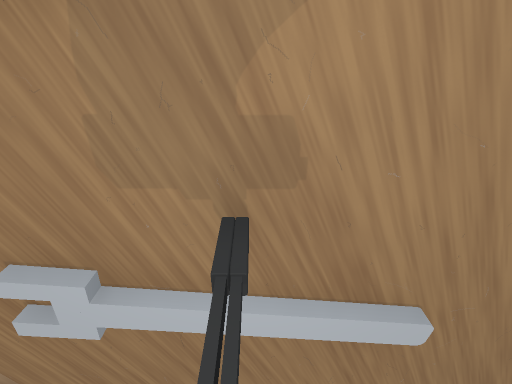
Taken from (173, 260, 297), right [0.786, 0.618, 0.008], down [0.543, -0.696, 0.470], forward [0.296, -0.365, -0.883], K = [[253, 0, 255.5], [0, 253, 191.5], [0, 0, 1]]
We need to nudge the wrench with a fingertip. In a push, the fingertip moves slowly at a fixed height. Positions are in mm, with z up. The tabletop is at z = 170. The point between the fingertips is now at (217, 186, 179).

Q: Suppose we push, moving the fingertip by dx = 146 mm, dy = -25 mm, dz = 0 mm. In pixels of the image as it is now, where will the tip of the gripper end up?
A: (368, 341)

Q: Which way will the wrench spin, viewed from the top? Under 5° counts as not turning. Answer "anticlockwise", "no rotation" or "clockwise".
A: clockwise
